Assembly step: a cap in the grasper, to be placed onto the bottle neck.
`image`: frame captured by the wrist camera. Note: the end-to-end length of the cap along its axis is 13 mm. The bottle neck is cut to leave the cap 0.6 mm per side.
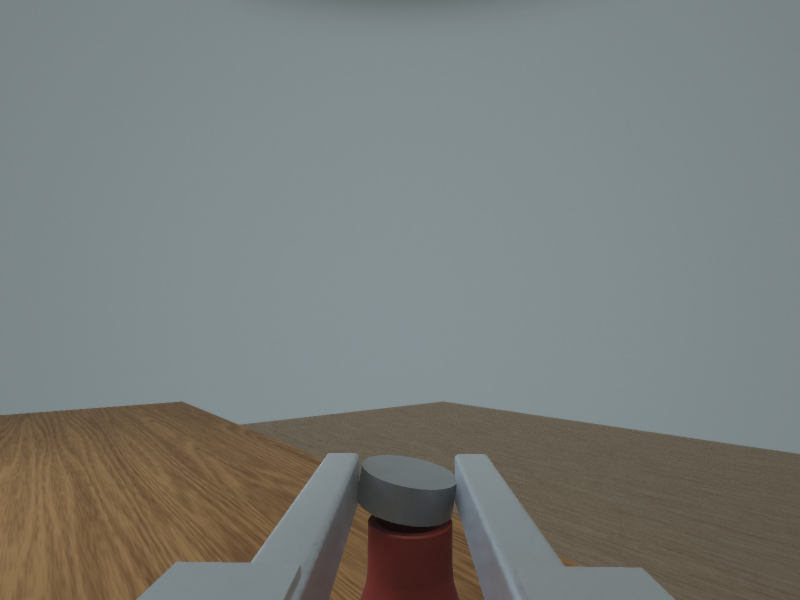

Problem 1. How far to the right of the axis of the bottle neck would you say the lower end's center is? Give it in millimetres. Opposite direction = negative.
-2.2
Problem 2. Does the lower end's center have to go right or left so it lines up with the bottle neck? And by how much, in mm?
2.2 mm right
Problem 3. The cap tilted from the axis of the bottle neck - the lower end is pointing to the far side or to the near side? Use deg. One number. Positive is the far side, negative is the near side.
2
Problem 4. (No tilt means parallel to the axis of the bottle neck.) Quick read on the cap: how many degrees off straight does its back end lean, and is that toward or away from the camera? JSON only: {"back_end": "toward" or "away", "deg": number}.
{"back_end": "toward", "deg": 2}
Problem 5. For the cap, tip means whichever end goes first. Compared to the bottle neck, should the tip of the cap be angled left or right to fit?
Right.
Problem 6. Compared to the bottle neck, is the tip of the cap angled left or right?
Left.
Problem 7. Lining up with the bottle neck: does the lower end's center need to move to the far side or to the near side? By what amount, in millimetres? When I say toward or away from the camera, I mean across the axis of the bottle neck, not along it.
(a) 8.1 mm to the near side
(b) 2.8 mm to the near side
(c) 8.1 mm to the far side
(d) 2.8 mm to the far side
b
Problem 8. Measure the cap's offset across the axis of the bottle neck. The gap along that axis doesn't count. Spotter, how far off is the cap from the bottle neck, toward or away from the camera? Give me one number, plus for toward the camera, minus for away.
-2.8 mm
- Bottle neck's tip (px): (410, 518)
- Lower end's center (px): (404, 504)
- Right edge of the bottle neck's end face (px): (450, 519)
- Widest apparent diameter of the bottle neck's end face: 81 px
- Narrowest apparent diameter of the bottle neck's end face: 32 px
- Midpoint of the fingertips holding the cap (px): (406, 478)
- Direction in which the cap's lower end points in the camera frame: [-0.16, 0.99, -0.06]
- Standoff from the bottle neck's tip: 4.1 mm
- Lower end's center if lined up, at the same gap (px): (410, 507)
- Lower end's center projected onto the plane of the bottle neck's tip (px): (404, 515)
